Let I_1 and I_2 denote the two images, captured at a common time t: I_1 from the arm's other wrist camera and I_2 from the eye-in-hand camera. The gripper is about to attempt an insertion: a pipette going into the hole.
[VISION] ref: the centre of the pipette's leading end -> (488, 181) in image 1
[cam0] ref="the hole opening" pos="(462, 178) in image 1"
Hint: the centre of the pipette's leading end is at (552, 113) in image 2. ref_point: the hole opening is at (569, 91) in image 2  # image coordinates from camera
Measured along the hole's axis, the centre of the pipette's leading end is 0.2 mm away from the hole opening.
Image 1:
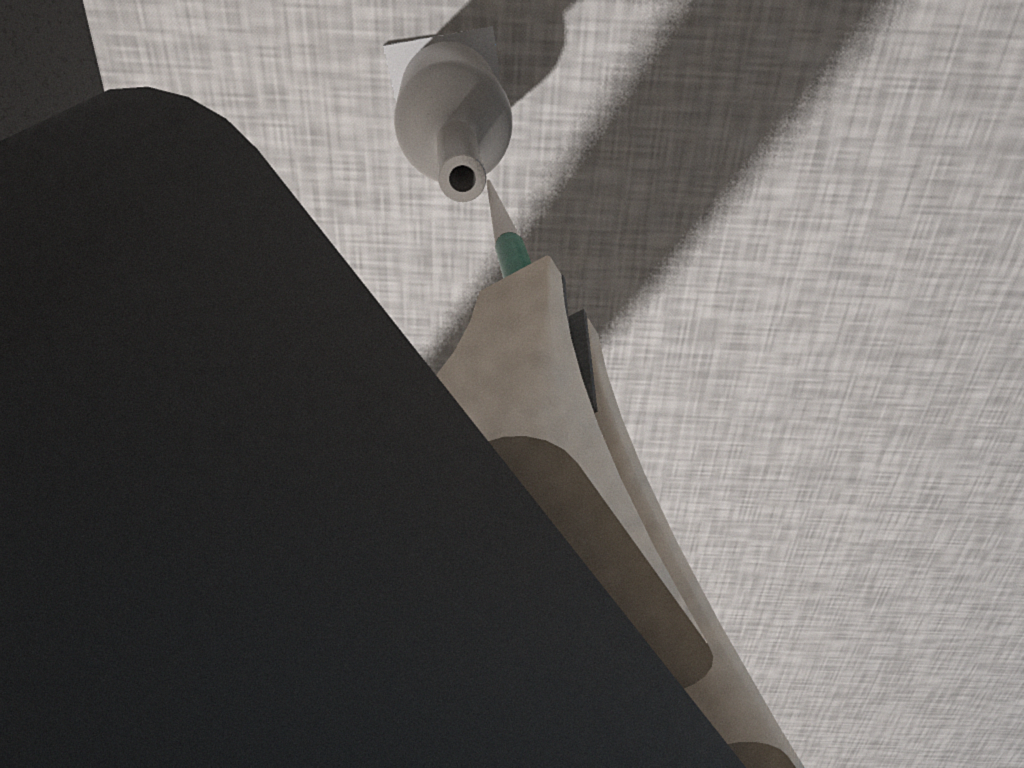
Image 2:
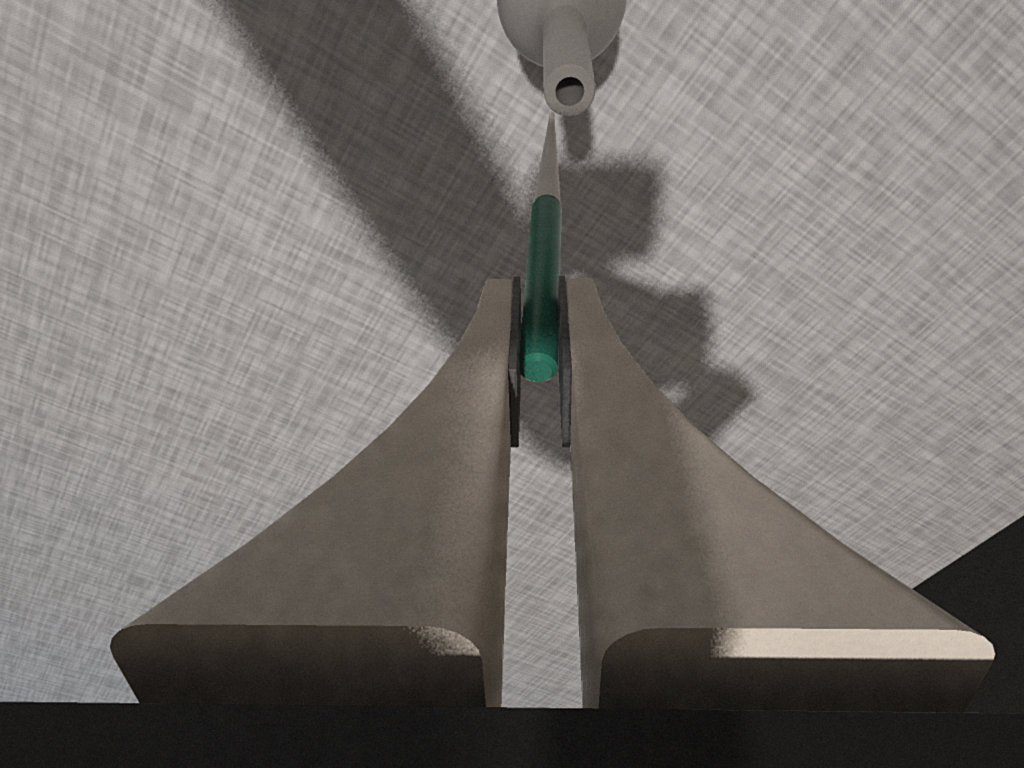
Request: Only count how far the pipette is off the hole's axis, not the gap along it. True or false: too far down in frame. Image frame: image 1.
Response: True
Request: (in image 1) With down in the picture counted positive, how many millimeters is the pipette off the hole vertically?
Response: 1.0 mm
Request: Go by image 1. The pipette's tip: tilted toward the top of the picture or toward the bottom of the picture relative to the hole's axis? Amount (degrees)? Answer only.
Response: up, 2°
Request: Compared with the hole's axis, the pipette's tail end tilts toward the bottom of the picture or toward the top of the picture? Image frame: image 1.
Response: down
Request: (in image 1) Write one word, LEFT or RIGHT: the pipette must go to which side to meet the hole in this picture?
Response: LEFT
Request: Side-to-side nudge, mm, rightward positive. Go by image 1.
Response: -7.7 mm
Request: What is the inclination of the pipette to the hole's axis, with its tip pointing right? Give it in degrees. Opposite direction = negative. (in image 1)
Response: -1
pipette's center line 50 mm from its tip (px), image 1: (508, 242)
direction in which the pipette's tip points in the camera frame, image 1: [-0.12, -0.53, 0.84]
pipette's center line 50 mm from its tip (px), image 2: (546, 203)
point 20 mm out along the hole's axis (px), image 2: (572, 121)
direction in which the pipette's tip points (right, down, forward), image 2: [0.06, -0.69, 0.72]
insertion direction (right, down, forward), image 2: [0.02, -0.69, 0.73]
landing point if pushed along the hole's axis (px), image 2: (552, 113)
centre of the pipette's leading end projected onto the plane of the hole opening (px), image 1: (488, 181)
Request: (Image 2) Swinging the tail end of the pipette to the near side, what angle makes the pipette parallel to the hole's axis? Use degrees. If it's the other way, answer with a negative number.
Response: 0
